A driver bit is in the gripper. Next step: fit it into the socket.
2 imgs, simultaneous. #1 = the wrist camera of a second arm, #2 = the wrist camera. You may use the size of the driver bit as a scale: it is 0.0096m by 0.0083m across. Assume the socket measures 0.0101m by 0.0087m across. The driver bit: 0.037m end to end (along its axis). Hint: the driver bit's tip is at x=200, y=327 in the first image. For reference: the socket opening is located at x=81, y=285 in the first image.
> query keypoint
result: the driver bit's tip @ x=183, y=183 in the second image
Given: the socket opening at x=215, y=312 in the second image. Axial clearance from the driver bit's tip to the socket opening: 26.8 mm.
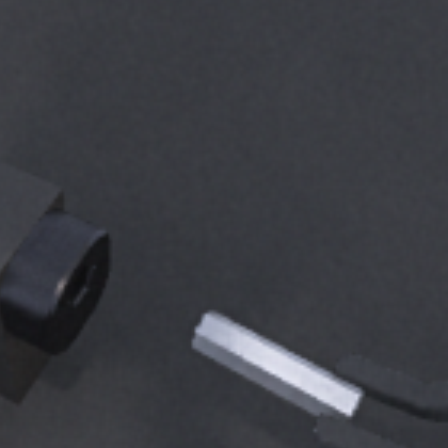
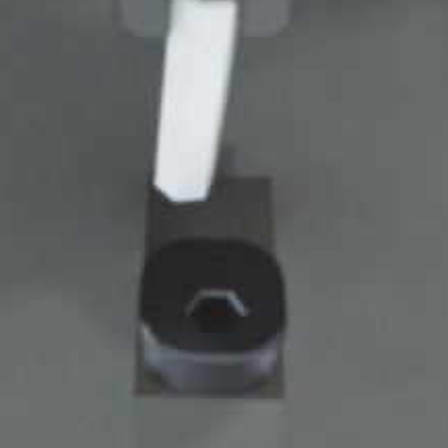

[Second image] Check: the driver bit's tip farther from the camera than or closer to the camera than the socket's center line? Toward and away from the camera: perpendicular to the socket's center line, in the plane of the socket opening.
Farther
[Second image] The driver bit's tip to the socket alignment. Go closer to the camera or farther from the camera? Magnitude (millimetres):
6.5 mm closer
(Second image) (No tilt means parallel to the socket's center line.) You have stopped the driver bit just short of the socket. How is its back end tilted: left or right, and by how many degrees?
Right, 4°
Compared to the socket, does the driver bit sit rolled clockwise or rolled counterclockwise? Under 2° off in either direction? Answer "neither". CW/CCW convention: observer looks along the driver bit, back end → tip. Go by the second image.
Counterclockwise
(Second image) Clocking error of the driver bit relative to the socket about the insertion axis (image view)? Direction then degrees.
CCW 14 deg
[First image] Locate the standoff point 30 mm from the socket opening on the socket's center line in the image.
x=203, y=342
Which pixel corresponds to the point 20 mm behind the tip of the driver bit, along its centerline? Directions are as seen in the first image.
x=281, y=371
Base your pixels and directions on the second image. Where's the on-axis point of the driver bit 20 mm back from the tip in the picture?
x=196, y=87
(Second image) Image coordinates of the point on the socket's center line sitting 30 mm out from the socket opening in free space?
x=225, y=201
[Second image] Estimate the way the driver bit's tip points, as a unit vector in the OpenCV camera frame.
[-0.12, 0.64, 0.76]
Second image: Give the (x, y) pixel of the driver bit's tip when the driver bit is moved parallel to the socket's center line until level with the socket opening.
x=180, y=283
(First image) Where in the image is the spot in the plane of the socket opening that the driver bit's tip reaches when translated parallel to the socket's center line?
x=96, y=279
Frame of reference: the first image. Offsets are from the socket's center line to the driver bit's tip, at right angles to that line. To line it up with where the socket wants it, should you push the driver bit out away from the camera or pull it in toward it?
Pull in
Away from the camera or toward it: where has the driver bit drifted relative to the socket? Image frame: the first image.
Away from it
